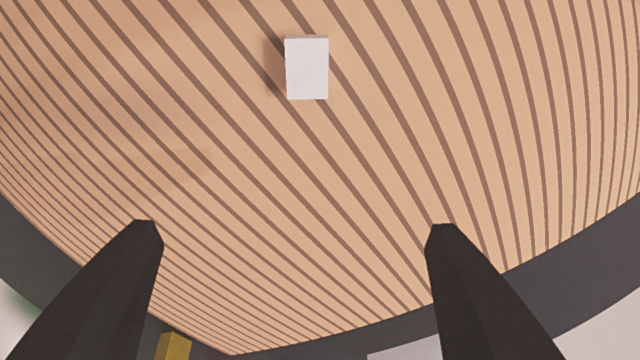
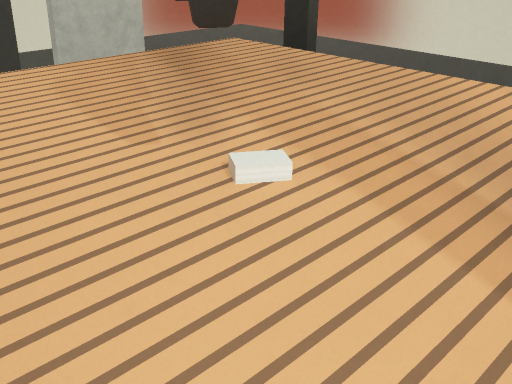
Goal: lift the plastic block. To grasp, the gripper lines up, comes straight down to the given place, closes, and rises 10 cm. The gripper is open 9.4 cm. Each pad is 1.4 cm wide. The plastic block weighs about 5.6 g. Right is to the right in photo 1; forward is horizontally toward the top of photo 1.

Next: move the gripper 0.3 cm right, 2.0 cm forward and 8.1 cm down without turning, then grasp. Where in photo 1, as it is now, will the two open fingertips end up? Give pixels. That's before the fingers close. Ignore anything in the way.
[216, 90] and [396, 89]

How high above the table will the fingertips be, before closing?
0.4 cm

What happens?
It's held firmly, and lifts cleanly.

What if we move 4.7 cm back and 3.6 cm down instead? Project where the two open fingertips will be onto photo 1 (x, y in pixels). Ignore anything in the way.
[212, 243] and [390, 245]

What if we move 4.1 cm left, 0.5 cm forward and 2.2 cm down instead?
[99, 181] and [309, 183]

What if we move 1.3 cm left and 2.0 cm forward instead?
[108, 188] and [400, 191]

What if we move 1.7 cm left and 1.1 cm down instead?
[133, 208] and [374, 213]
